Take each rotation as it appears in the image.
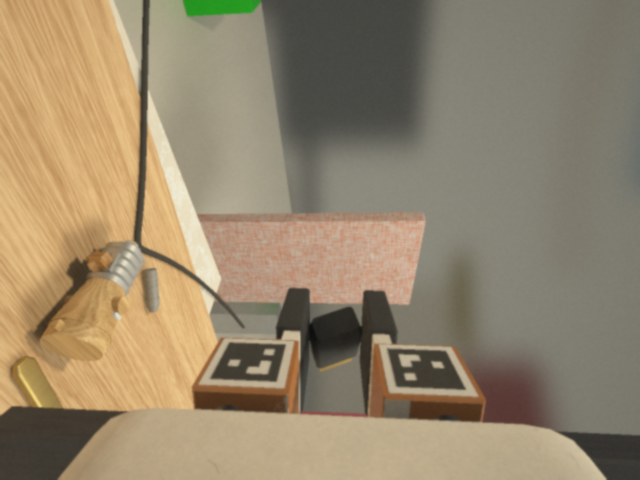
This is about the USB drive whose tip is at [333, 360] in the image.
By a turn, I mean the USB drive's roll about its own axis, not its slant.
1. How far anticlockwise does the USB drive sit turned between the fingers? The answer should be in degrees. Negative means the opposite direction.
21
